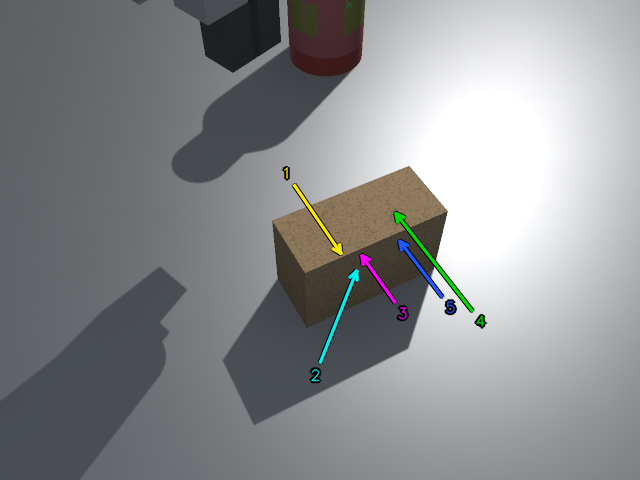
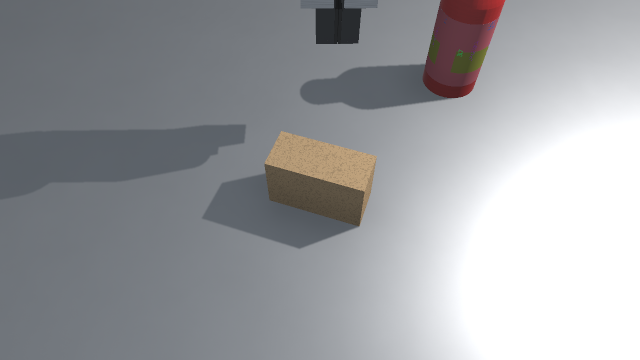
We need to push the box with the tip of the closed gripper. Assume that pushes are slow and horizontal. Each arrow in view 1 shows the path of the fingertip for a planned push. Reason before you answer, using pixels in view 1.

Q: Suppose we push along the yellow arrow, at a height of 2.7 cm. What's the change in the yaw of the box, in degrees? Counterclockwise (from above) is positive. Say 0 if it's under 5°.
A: Center of mass: (358, 246)
Path: (294, 185) to (340, 253)
Looking along the push, its line passes 1.1 cm right of the center of mass.
Pushing on the right turns it counterclockwise.
Answer: 20
